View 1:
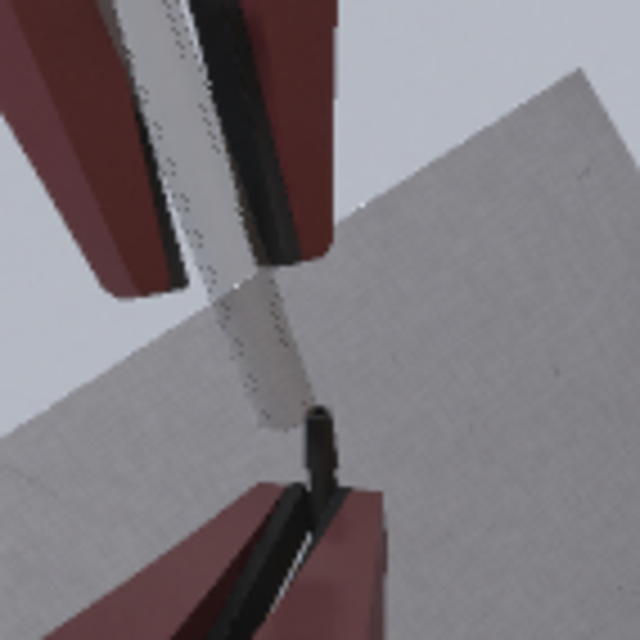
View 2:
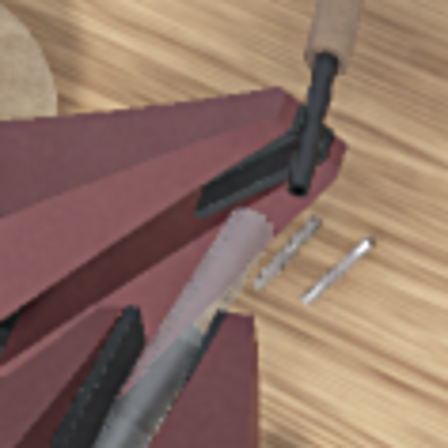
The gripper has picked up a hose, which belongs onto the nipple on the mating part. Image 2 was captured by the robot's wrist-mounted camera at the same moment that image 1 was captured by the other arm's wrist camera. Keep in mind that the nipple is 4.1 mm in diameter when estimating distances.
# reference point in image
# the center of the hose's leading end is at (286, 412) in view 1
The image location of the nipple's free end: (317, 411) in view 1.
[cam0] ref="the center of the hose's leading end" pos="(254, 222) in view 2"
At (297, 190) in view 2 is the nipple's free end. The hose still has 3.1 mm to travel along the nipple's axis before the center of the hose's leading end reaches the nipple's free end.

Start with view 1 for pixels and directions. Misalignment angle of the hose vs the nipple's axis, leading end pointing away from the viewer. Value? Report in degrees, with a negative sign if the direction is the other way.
12
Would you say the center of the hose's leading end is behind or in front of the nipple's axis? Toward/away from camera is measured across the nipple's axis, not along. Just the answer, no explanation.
In front
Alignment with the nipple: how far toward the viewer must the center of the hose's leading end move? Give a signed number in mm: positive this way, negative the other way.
-6.8
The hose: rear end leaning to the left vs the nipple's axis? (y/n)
Yes
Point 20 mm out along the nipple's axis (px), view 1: (304, 240)
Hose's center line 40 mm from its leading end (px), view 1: (159, 61)
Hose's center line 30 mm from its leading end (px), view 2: (154, 384)
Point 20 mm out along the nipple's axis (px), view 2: (273, 295)
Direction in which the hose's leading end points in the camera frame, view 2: [0.34, -0.80, 0.50]
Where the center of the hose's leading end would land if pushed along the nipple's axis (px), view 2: (258, 207)
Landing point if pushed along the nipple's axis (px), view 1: (289, 438)
